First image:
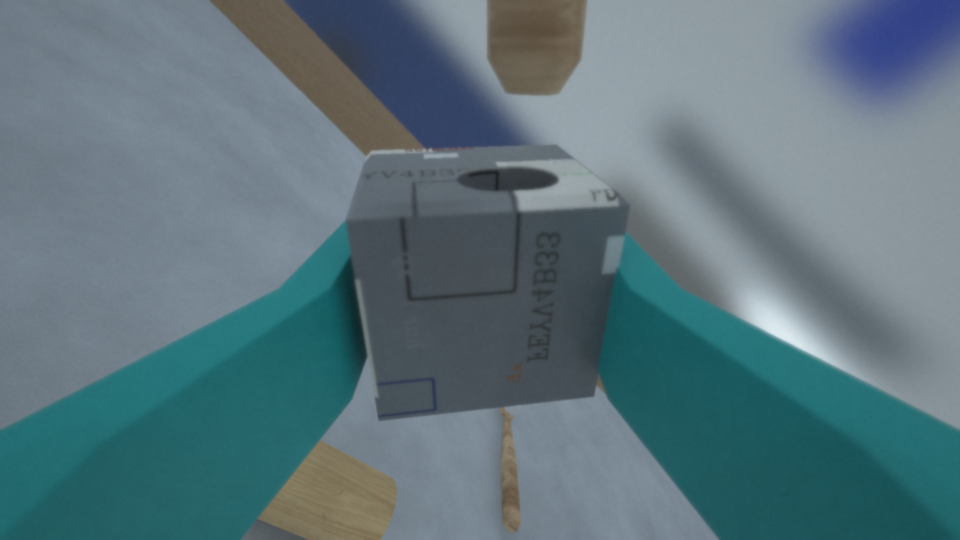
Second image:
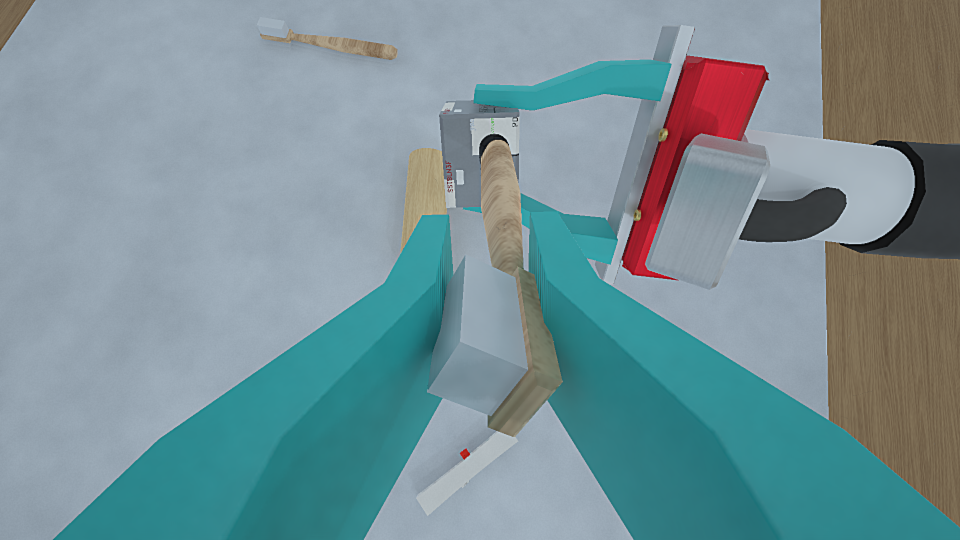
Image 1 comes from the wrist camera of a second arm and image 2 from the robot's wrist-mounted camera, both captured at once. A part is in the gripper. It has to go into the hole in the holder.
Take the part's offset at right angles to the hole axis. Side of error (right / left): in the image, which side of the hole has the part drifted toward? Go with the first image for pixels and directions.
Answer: Right
